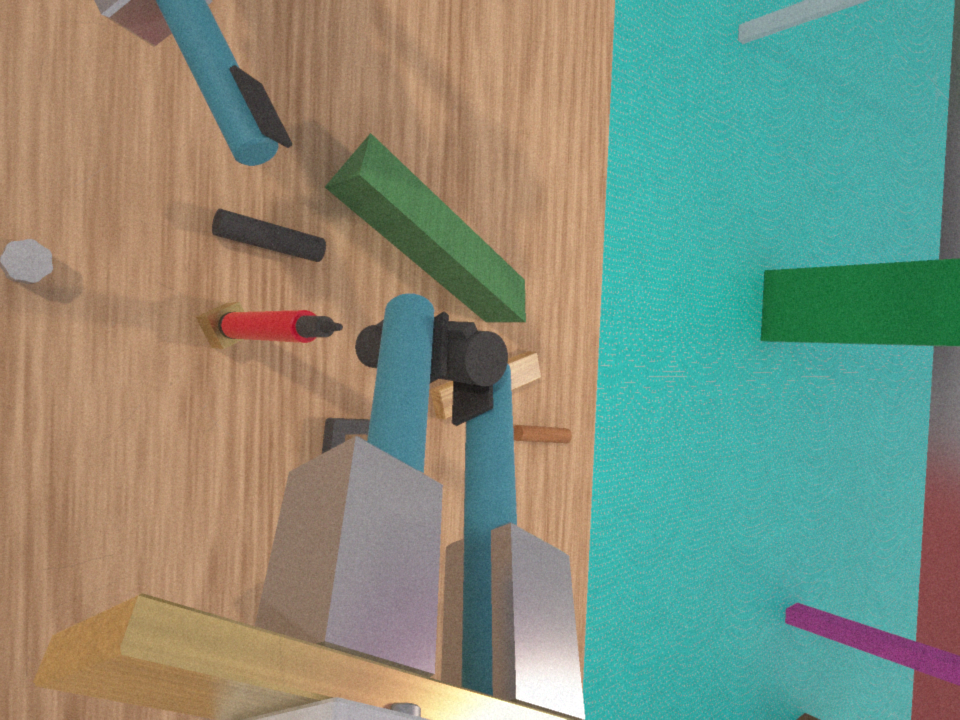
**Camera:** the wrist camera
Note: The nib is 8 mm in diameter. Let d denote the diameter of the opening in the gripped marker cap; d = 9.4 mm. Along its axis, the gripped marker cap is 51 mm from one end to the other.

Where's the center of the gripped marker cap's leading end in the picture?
(374,346)
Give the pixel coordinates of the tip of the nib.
(339,327)
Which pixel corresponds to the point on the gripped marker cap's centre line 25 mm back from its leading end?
(422,351)
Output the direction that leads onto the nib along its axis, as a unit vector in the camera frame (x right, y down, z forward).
[-0.65, -0.05, 0.76]
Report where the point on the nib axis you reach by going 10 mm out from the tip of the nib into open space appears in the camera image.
(354,327)
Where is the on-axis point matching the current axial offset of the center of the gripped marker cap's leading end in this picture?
(387,327)
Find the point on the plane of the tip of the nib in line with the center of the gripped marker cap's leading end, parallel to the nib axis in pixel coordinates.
(326,343)
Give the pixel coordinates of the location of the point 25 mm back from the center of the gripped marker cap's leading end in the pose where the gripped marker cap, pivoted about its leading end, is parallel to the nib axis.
(424,349)
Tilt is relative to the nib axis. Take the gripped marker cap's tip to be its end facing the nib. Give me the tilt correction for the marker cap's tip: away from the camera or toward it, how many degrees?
Toward the camera, 2°
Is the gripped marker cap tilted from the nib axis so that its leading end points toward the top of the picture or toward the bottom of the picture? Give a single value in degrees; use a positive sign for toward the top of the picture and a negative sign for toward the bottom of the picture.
1
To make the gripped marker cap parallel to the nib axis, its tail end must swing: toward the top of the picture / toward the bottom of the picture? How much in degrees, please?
up, 1°
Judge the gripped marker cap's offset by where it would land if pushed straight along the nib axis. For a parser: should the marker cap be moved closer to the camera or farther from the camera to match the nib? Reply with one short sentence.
It should be moved farther from the camera.
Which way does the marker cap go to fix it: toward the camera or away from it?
Away from the camera, 4.4 mm.
